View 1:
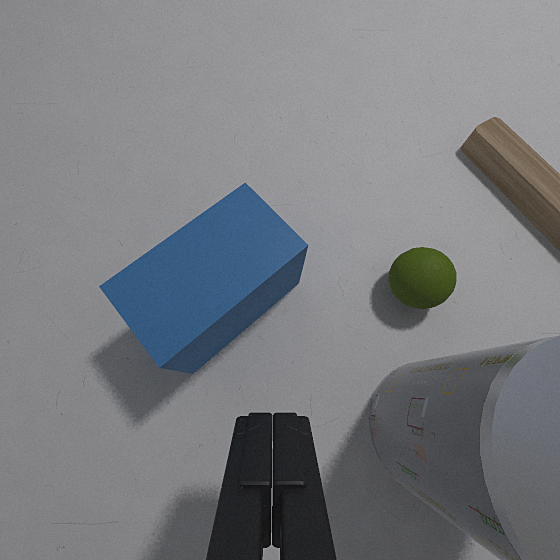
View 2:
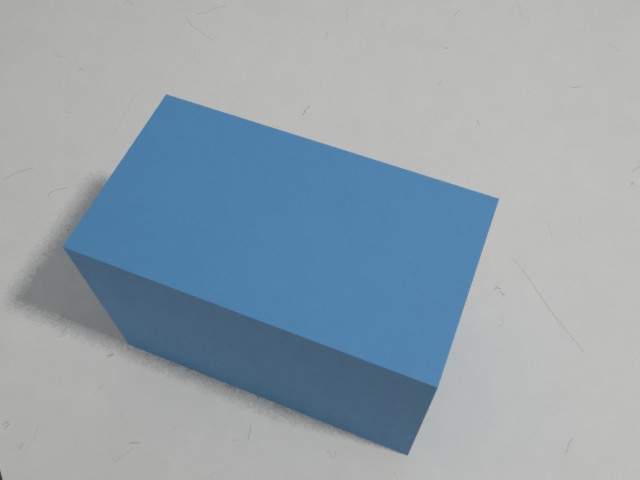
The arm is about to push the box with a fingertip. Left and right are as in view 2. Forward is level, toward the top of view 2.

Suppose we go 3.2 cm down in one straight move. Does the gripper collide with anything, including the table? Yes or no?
No
